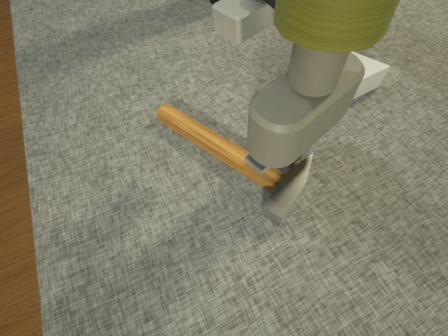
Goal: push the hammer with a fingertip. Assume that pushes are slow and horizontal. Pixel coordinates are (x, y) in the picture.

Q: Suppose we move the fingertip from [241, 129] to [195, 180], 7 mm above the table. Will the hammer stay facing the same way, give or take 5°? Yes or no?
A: No
